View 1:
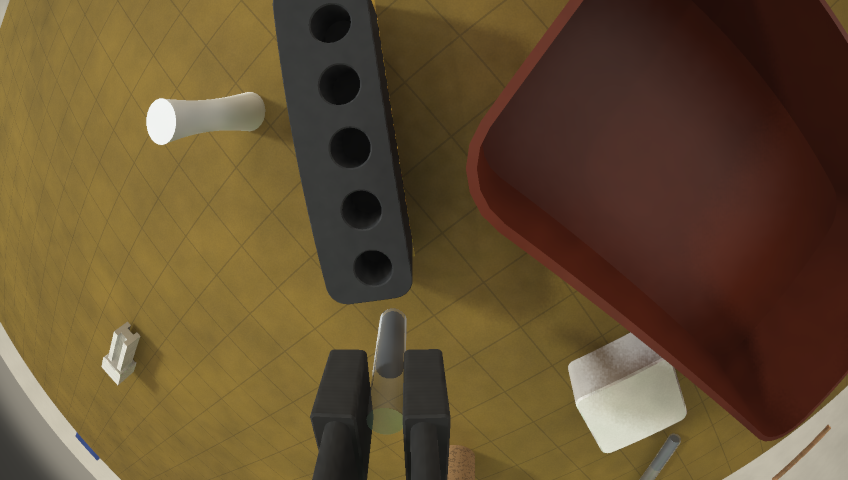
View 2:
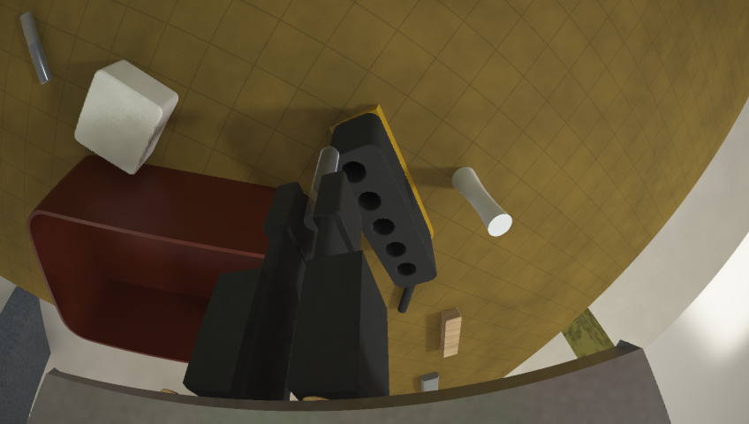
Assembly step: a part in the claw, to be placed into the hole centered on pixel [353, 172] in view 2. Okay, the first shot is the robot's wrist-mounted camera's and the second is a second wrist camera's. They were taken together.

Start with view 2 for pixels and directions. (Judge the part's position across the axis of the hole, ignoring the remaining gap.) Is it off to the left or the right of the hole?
left
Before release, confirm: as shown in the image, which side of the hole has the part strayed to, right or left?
Left
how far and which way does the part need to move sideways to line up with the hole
12.7 mm right
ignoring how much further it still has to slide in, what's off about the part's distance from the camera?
it's too close
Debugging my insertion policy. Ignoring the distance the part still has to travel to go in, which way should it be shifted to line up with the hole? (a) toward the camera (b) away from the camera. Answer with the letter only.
b
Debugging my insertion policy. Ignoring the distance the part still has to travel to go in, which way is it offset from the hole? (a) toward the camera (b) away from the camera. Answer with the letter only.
a
